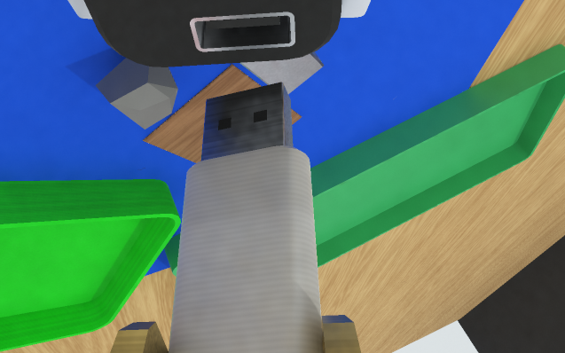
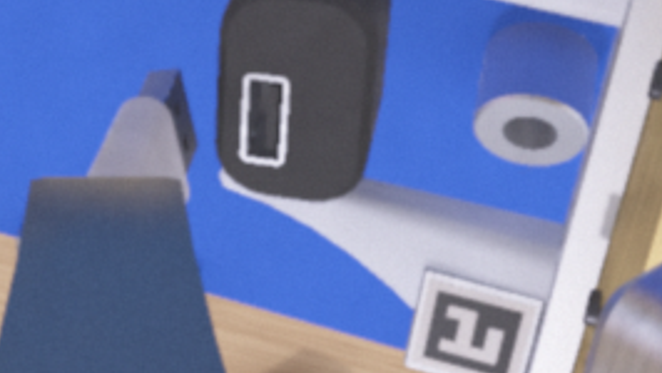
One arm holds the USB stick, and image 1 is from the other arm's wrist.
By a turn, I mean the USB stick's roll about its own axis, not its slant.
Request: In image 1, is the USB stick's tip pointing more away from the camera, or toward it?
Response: Away
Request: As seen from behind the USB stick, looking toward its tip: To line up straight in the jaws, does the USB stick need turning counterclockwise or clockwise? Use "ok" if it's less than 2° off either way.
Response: Clockwise
